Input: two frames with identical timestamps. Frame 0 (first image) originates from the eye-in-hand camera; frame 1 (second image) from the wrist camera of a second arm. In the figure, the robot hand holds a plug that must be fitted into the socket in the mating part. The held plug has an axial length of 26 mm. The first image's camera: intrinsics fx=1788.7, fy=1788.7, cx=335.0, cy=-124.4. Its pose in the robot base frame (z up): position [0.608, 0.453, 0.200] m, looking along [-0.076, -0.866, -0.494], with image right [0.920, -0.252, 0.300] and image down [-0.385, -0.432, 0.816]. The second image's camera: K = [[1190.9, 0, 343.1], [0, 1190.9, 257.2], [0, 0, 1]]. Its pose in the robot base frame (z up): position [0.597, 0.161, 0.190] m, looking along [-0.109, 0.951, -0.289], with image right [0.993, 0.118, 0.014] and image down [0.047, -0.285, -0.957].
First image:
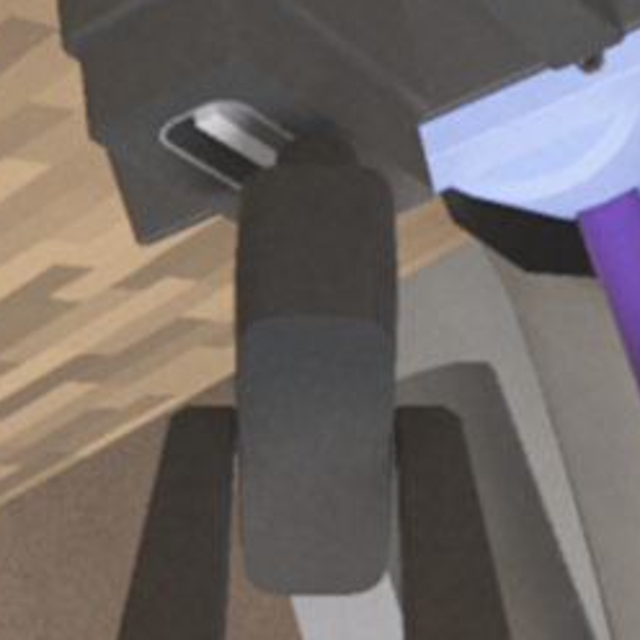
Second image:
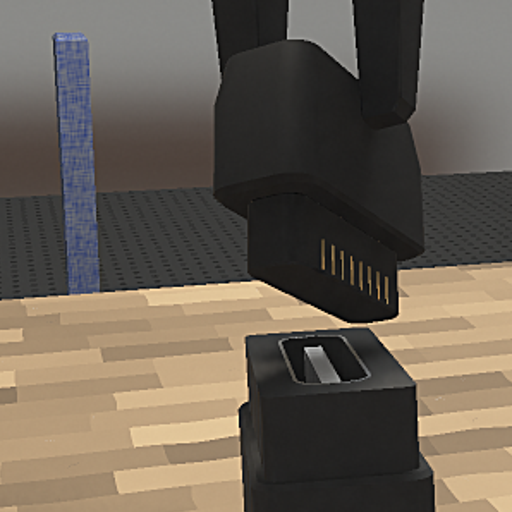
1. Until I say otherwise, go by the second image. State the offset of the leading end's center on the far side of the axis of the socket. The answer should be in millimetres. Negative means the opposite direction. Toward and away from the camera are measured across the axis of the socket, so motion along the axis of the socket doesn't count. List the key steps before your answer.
The second image: leading end at [328, 296], socket at [321, 357]
The first image: leading end at [316, 254], socket at [272, 167]
Let g be the gap along the axis, d the offset away from the second image's camera, and s the offset to the right in the second image
s ≈ 1.2 mm
In the second image it looks 7.2 mm out along the axis: 0.98 g + 0.21 d = 7.2
In the first image it looks 8.7 mm out along the axis: 0.87 g - 0.46 d - 0.18 s = 8.7
Solving: g = 8.2 mm, d = -3.9 mm
=> -3.9
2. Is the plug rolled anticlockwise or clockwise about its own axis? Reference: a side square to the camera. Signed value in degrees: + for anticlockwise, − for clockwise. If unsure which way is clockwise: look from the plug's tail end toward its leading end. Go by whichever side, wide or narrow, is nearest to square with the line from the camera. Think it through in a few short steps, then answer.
Across its leading end, its midline runs from [300, 301] to [356, 291]
Square to the camera, that would run from [295, 297] to [360, 295]
So it's rolled about 28° clockwise
=> -28
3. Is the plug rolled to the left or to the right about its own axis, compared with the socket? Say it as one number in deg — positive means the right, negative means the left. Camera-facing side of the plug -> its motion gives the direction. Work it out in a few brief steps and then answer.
Across its leading end, its midline runs from [300, 301] to [356, 291]
Matched to the socket, that would run from [295, 296] to [359, 296]
So it's rolled about 34° to the left
=> -34
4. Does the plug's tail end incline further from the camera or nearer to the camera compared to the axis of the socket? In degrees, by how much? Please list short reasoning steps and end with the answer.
If it were straight, the plug would be seen about 81° from end-on
It's seen about 107° from end-on
Its tail end leans 107 - 81 = 26° further from the camera, so its leading end points nearer to the camera
=> Further, 26°
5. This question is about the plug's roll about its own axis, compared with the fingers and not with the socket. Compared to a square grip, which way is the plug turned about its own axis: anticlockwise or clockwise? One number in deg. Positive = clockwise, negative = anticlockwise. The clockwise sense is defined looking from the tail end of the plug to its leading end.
0
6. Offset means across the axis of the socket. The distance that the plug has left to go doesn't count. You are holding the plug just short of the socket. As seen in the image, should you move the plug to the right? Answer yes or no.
No
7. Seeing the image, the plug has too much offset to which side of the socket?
The right
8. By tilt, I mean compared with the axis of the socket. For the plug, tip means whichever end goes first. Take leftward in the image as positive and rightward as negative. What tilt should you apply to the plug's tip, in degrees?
-2°
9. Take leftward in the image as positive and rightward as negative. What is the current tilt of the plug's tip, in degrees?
2°
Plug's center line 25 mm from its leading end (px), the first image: [315, 453]
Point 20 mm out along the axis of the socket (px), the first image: [308, 364]
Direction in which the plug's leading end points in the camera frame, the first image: [-0.01, -0.46, 0.89]
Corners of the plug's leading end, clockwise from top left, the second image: [238, 272], [298, 260], [405, 317], [352, 326]
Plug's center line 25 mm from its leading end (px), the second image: [324, 105]
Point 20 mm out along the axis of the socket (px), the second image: [312, 195]
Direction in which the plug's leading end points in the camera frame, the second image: [0.02, 0.95, -0.32]
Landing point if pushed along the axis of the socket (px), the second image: [331, 364]
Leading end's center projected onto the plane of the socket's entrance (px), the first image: [301, 178]
